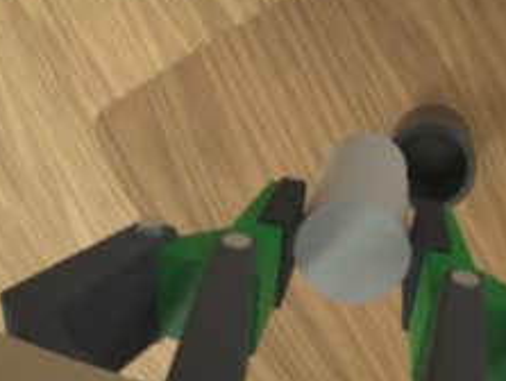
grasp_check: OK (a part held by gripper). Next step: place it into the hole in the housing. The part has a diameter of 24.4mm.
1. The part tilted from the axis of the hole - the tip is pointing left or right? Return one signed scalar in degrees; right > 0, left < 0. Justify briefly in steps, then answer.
Tip at (365,171)
50 mm back along its center line: (353,246)
If it were straight, that would be at (330,243)
The difference has a component of 22.6 px right
At about 4.67 px/mm, that's 22.6 / 4.67 = 4.8 mm
Its back end leans asin(4.8 / 50) = 6° that way, so its tip points left
Final answer: -6
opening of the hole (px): (429,169)
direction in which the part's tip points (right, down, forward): [0.05, -0.25, 0.97]
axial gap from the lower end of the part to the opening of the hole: 10.4 mm
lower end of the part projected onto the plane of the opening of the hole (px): (370,161)
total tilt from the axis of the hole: 6°
